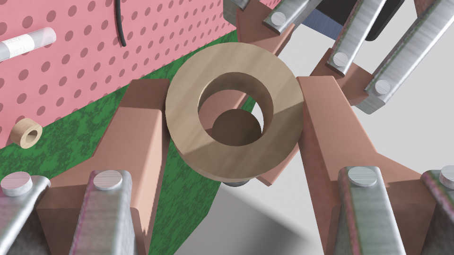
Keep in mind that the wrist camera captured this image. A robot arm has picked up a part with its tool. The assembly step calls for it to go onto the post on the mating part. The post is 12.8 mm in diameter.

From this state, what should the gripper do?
Swing the part's tail end 4.5° left, pivoting on its leading end. Shift the part 1.5 mm right and 2.8 mm down in the image. Then push it straight on.
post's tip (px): (236, 133)
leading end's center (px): (230, 121)
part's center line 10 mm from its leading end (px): (233, 113)
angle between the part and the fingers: 43.2°
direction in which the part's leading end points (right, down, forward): [-0.07, 0.18, 0.98]

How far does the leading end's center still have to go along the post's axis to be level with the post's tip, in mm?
Can't tell exactly when looking along the axis: probably 0 to 7 mm. A side view would help.
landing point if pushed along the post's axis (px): (230, 122)
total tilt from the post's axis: 4.7°
